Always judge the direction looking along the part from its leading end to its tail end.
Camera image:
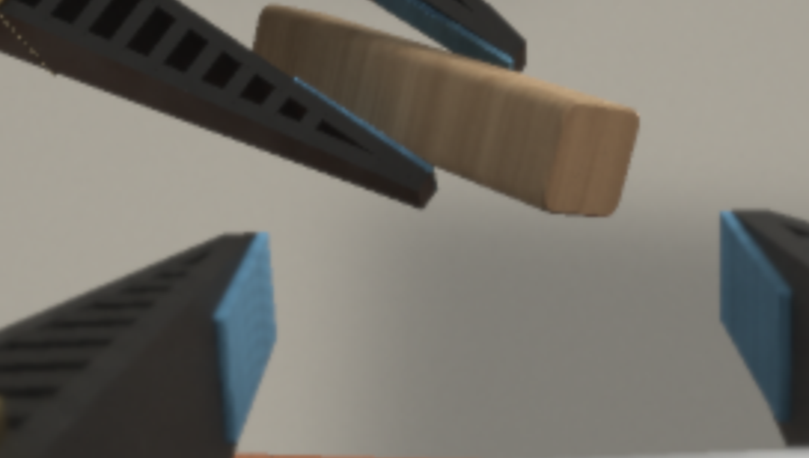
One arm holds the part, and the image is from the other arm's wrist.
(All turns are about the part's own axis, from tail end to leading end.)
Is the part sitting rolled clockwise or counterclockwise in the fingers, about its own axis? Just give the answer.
Counterclockwise

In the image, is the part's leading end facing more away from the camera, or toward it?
Toward

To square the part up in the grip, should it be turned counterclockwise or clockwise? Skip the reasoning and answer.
Clockwise
